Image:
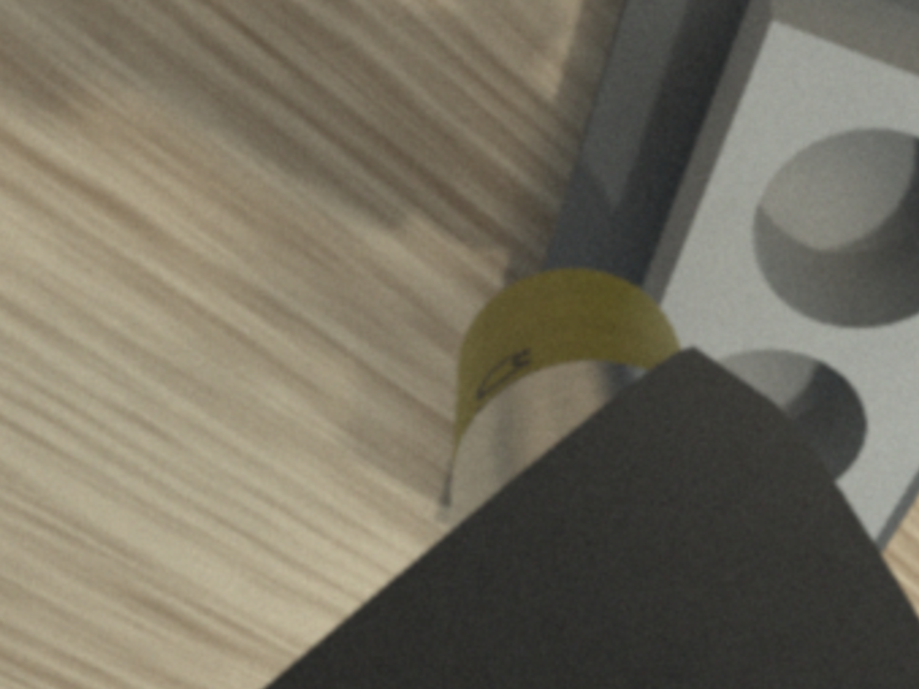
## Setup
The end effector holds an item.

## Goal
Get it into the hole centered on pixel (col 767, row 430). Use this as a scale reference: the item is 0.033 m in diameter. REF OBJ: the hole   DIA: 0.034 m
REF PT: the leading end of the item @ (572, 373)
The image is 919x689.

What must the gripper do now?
Swing the item's back end 10.0° to the left and 12.9° further from the camera, pivoting on its tip. Move the item 31.3 mm to the right and 19.0 mm further from the camera. Then slide it straight in.
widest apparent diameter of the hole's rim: 199 px
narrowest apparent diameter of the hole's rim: 154 px
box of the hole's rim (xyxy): [667, 349, 866, 503]
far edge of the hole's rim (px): (757, 503)
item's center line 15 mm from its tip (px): (579, 418)
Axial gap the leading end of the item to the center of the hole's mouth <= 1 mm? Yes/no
no
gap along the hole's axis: 12.6 mm
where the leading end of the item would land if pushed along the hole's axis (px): (581, 324)
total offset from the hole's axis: 36.6 mm
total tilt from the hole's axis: 16.2°
